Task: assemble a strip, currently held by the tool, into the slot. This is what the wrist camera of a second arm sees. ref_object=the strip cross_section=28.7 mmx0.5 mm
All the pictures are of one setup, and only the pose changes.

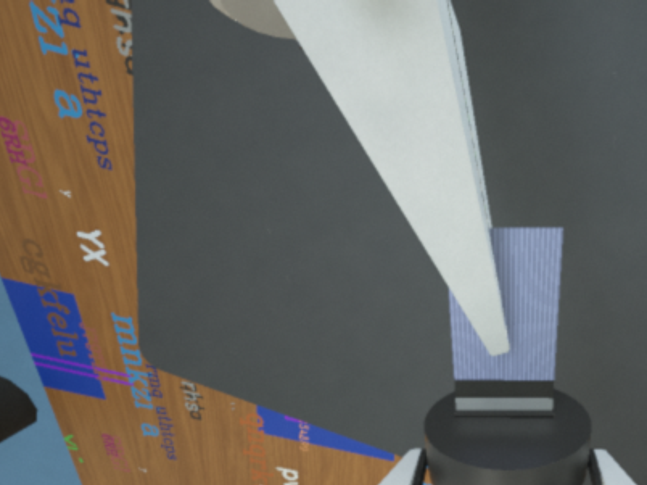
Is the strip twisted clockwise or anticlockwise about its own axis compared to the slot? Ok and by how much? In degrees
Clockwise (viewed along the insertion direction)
0 deg

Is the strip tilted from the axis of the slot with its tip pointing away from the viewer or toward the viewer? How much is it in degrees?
0 deg

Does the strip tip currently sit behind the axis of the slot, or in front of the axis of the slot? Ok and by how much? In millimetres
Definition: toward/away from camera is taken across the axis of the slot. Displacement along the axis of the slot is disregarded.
0.0 mm

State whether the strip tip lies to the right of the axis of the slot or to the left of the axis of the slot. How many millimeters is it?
0.0 mm

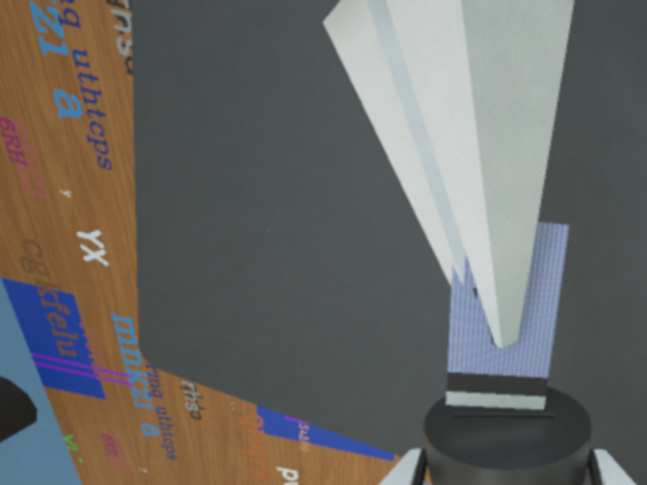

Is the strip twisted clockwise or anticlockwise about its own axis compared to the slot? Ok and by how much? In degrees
Anticlockwise, 5 deg

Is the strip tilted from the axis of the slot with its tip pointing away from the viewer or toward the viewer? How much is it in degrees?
Toward, 6 deg

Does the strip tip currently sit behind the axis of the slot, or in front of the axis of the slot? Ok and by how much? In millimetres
In front, 1.9 mm

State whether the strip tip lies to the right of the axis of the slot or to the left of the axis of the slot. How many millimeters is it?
Left, 2.6 mm
